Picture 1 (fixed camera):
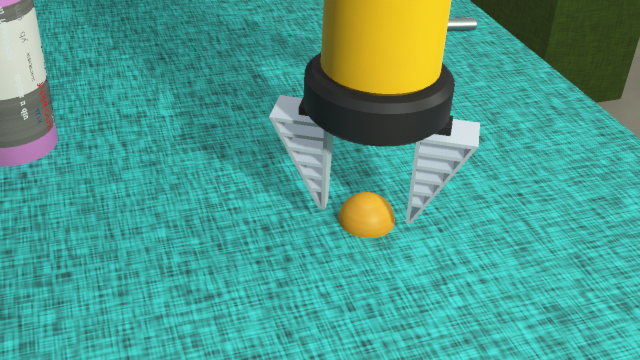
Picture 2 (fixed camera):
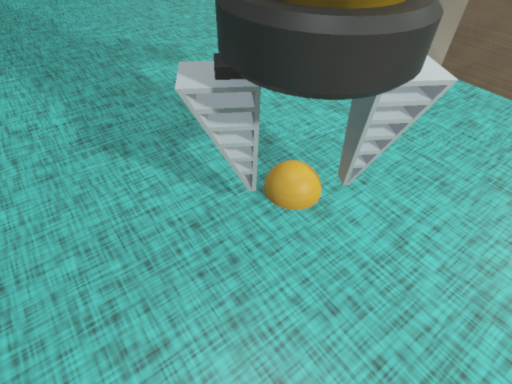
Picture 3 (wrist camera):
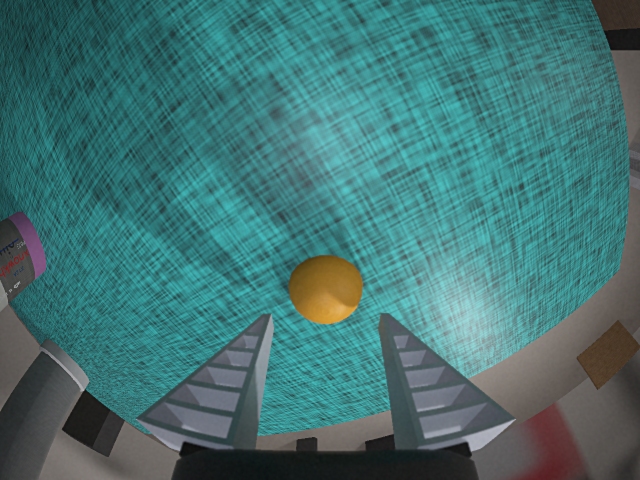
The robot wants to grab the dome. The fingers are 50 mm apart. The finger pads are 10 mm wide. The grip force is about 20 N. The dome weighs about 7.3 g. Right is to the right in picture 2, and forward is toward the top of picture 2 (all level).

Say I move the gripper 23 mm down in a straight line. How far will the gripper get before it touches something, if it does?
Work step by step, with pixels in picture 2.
Path of the gripper's tip: (298, 182) to (294, 209)
Height above the table: 15 mm to -8 mm
After 16 mm, a finger hits the table at (337, 203).
Answer: About 16 mm
